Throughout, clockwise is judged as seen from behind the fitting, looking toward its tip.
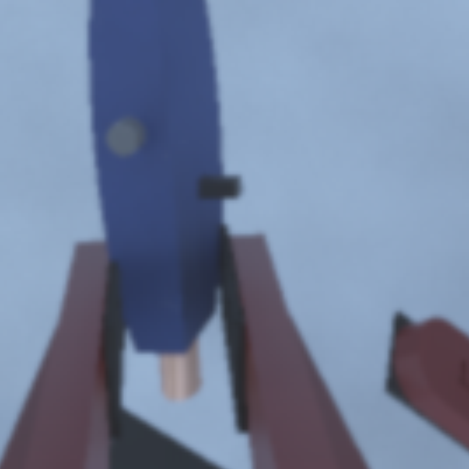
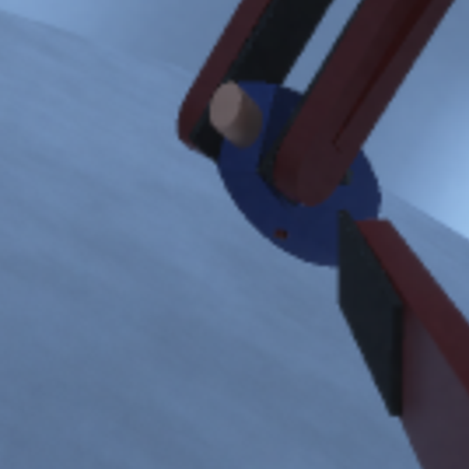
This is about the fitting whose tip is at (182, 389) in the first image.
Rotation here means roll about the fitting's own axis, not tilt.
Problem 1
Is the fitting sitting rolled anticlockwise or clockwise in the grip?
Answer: Clockwise

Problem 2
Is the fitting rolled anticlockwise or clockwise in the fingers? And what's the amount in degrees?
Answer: 19 degrees clockwise
